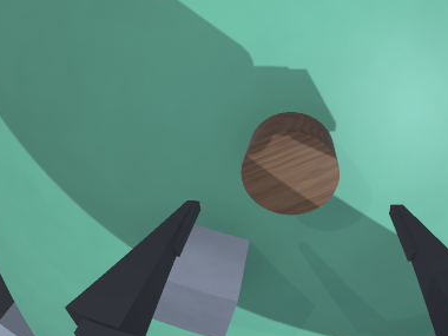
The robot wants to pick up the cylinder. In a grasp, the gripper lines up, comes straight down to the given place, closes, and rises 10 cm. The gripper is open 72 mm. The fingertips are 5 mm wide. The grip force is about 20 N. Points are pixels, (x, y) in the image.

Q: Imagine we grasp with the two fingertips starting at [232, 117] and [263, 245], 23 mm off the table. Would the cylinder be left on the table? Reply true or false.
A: true
